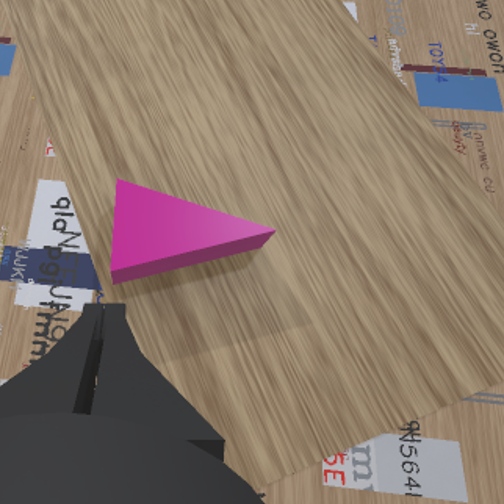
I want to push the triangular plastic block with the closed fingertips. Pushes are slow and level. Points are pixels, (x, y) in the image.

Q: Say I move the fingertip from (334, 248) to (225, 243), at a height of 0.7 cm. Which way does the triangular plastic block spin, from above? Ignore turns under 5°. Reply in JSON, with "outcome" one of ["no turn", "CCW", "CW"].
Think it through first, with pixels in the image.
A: In the image, it goes mostly left.
The center of mass is at (165, 234). Projected to the push's height, it's at (164, 240).
The push's line passes through the center of mass.
Pushing left, through the center of mass, slides it with almost no turn.
Answer: {"outcome": "no turn"}
